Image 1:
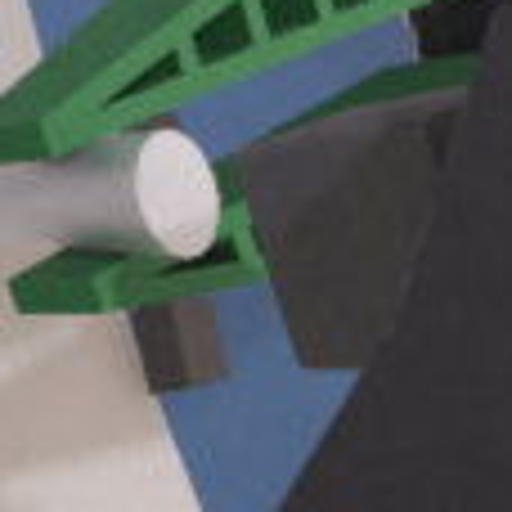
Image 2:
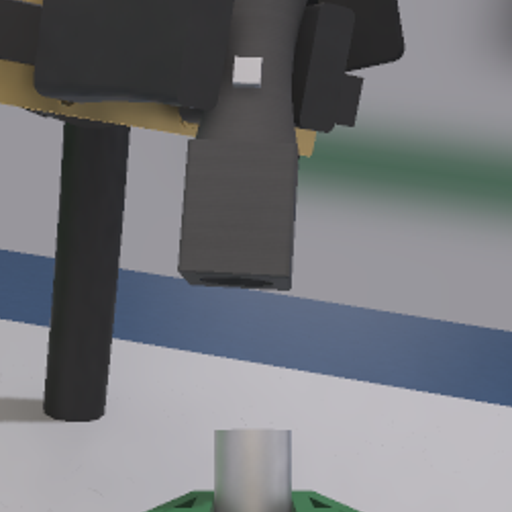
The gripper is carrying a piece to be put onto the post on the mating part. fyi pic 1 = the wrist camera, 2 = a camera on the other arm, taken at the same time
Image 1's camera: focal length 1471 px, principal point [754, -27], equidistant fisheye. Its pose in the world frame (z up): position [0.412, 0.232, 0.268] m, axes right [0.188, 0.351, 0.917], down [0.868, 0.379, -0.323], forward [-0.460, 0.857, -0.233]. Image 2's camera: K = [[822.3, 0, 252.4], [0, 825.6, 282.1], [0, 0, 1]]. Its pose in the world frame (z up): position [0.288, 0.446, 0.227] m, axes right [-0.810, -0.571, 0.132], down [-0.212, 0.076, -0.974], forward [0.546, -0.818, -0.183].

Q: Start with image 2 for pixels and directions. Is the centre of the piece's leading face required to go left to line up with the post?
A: No

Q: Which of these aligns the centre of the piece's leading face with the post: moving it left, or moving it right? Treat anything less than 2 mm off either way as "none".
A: Right

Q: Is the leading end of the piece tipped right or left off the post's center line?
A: Left

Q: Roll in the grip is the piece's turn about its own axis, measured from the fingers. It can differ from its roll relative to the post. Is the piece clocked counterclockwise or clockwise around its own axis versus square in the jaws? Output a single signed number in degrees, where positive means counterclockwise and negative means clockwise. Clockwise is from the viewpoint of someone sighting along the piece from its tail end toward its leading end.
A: -29.7

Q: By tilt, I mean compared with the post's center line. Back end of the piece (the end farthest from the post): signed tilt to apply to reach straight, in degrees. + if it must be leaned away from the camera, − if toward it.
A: 3.5°

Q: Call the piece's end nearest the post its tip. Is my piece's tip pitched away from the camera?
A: Yes.

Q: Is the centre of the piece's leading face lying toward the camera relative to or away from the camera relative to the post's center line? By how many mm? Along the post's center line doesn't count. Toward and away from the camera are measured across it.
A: Away, 2.1 mm
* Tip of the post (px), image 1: [178, 194]
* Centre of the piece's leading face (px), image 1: [328, 235]
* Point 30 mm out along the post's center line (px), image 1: [368, 195]
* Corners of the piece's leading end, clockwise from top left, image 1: [228, 152], [359, 104], [421, 309], [298, 373]
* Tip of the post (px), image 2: [252, 430]
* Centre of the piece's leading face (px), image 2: [236, 281]
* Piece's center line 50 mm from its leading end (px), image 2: [255, 14]
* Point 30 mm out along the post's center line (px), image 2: [252, 255]
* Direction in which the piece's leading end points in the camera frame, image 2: [-0.07, 0.99, -0.15]
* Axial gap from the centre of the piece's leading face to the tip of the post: 25.7 mm
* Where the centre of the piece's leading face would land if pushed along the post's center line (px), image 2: [235, 430]
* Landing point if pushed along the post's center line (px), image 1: [170, 229]
